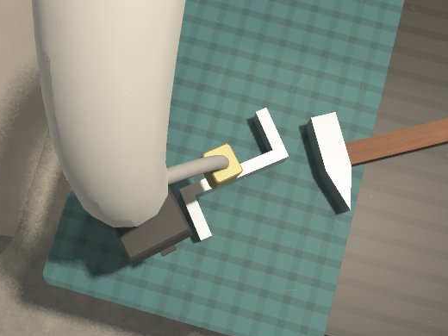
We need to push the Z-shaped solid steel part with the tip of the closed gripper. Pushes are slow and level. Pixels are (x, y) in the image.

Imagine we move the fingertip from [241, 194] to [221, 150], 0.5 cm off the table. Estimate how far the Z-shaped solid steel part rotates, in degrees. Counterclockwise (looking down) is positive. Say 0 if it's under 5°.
0
